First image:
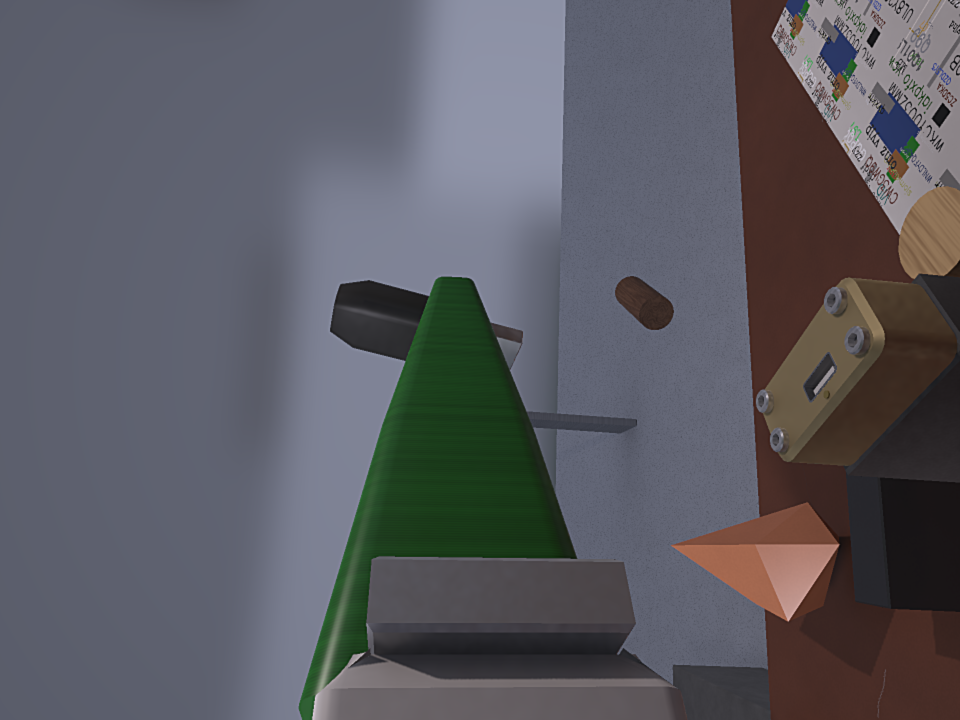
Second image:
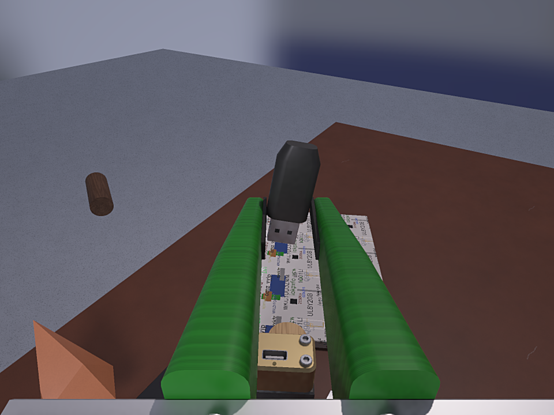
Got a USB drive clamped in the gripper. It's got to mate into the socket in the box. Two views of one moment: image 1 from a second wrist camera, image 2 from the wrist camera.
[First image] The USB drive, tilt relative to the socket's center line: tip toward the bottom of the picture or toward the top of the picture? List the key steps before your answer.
Tip at (515, 354)
30 mm back along its center line: (392, 322)
If it were straight, that would be at (388, 344)
The difference has a component of 21.7 px toward the top of the picture
At about 4.29 px/mm, that's 21.7 / 4.29 = 5.1 mm
Its rear end leans asin(5.1 / 30) = 10° that way, so its tip points toward the bottom of the picture
Answer: Down
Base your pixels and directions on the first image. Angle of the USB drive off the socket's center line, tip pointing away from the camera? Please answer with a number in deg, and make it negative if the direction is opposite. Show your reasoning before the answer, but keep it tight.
If it were straight, the USB drive would be seen about 81° from end-on
It's seen about 79° from end-on
Its rear end leans 81 - 79 = 2° nearer to the camera, so its tip points further from the camera
Answer: 2
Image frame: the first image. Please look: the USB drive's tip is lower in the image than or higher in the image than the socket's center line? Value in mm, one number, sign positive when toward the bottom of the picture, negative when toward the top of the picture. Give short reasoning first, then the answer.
Tip at (515, 354), socket at (819, 377)
Gap along the axis ≈ 77.3 mm
Pushed straight in, it lands at (820, 378)
Its miss has a component of 0.6 px toward the bottom of the picture
Scale that way ≈ 3.99 px/mm
Offset = 0.6 / 3.99 = 0.2 mm
Answer: 0.2
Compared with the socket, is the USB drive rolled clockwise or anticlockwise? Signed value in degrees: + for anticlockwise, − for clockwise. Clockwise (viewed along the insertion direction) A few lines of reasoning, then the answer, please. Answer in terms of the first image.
Across its tip, its midline runs from (507, 370) to (523, 336)
Matched to the socket, that would run from (507, 370) to (523, 337)
So it's rolled about 2° anticlockwise
Answer: 2
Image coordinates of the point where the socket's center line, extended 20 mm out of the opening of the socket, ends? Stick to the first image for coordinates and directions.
(743, 371)
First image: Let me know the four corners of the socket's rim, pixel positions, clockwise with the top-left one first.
(828, 352), (836, 368), (810, 401), (803, 386)
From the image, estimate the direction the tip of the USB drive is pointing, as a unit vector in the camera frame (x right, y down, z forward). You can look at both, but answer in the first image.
[0.96, 0.24, 0.14]
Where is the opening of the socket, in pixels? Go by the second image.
(274, 354)
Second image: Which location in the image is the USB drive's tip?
(280, 240)
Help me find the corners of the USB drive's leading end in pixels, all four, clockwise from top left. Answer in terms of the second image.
(267, 235), (294, 239), (294, 245), (266, 240)
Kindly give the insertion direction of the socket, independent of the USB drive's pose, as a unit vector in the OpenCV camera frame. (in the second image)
[-0.03, 0.85, 0.53]
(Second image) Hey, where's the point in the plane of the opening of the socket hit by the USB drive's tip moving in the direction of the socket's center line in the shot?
(274, 355)
